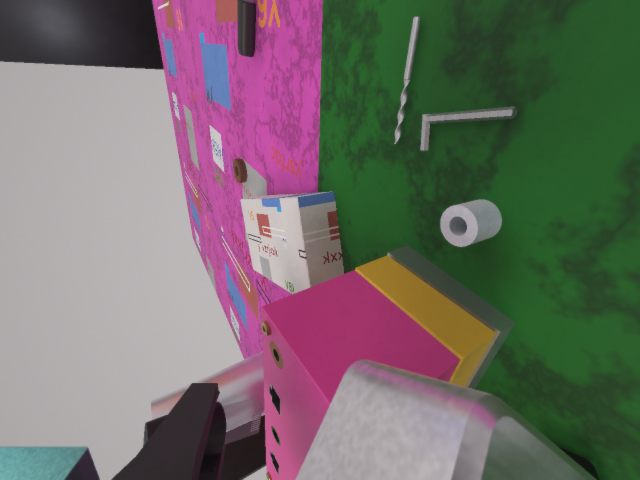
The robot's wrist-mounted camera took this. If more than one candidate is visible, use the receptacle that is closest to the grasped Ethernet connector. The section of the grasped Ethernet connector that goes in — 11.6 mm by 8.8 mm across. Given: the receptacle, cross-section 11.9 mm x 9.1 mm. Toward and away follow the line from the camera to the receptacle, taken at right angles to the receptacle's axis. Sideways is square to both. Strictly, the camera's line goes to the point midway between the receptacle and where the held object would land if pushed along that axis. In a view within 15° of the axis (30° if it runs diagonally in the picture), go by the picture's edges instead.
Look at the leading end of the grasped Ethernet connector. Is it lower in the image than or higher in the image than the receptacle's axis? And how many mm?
Lower, 1.2 mm

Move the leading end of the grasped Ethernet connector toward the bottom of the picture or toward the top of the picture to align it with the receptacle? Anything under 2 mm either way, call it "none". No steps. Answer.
none

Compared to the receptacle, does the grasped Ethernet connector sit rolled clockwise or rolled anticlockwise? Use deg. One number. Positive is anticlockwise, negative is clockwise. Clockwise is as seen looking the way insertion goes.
14

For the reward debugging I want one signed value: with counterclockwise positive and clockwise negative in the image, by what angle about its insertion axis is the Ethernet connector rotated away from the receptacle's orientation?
14°

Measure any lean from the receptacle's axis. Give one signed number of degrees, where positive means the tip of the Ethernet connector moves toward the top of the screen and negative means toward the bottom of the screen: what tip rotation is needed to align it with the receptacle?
13

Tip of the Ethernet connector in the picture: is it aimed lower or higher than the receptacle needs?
lower

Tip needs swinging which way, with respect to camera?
Toward the camera.

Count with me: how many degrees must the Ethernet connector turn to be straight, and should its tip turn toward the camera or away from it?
11 degrees, toward the camera.
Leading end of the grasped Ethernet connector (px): (258, 414)
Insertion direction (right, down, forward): [0.82, -0.25, 0.52]
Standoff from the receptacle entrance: 8.1 mm
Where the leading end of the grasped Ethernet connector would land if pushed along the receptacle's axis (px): (276, 403)
